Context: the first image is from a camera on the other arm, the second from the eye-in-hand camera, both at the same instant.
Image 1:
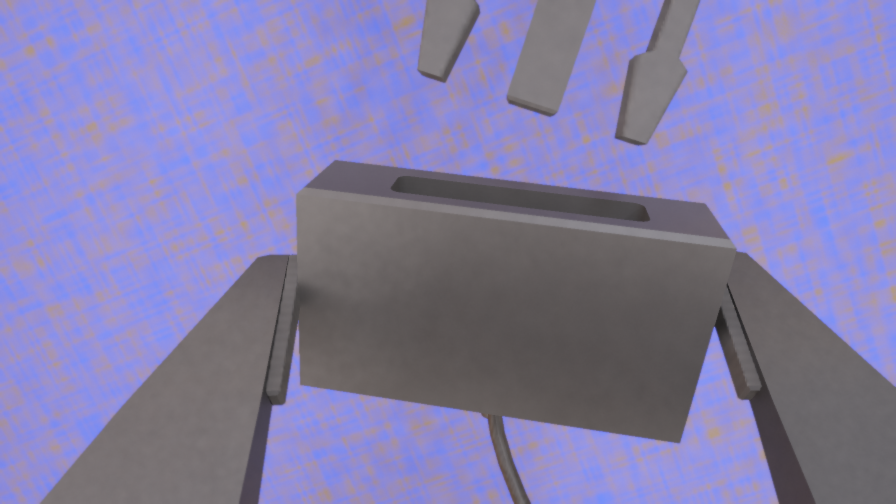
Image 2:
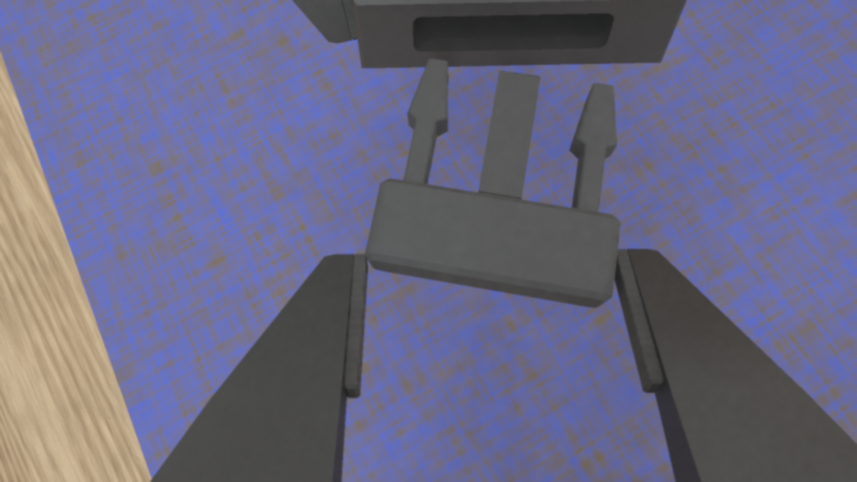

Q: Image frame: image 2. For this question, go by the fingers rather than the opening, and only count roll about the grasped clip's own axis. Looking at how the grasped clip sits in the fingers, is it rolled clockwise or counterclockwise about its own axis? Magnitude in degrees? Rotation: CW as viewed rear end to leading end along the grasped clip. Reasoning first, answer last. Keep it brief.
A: Across its leading end, its midline runs from (428,68) to (609,95)
Square in the fingers, that would run from (428,67) to (609,96)
So it's rolled about 2° counterclockwise
Answer: counterclockwise, 2°
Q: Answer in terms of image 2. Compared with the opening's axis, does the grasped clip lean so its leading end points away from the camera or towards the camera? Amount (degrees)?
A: towards, 14°
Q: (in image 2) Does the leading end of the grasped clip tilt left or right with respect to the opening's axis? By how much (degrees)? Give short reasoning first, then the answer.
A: Leading end at (518,81)
30 mm back along its center line: (492,237)
If it were straight, that would be at (535,219)
The difference has a component of 46.1 px left
At about 6.14 px/mm, that's 46.1 / 6.14 = 7.5 mm
Its rear end leans asin(7.5 / 30) = 14° that way, so its leading end points right
Answer: right, 14°
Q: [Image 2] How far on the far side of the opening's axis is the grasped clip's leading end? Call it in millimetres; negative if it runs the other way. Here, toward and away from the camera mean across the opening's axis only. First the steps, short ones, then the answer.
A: Image 2: leading end at (518,81), opening at (511,33)
Image 1: leading end at (530,108), opening at (518,197)
Let g be the gap along the axis, d the offset away from image 2's camera, and s the offset to the right in image 2
s ≈ 0.1 mm
In image 2 it looks 8.5 mm out along the axis: 0.66 g + 0.76 d = 8.5
In image 1 it looks 12.7 mm out along the axis: 0.95 g + 0.31 d - 0.06 s = 12.7
Solving: g = 13.6 mm, d = -0.6 mm
Answer: -0.6
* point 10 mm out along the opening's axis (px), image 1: (527,132)
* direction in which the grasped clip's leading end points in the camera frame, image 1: [-0.31, 0.94, 0.16]
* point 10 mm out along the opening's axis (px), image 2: (516,69)
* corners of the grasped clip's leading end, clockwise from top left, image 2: (427,58), (614,85), (605,104), (429,78)
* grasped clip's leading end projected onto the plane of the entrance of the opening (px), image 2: (511,31)
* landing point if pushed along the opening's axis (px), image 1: (518,198)
